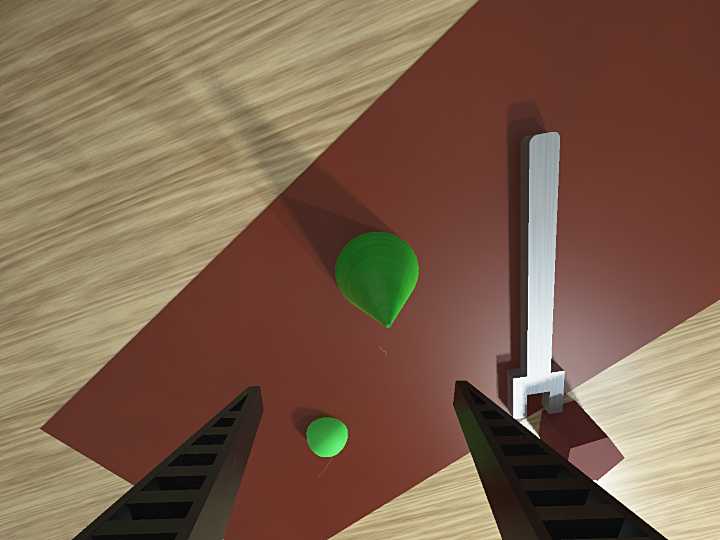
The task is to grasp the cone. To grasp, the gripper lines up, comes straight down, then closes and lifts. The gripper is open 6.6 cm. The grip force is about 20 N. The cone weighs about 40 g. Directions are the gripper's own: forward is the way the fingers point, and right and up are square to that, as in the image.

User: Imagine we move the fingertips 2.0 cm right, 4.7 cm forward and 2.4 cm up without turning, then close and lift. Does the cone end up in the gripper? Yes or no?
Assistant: No

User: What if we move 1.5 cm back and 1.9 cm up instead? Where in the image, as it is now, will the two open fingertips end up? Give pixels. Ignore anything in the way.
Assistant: (238, 385) and (477, 378)

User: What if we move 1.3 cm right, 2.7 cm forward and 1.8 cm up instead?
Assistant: (306, 312) and (468, 308)

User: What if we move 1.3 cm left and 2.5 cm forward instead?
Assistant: (246, 355) and (404, 351)

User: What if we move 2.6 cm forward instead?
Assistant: (279, 353) and (435, 349)
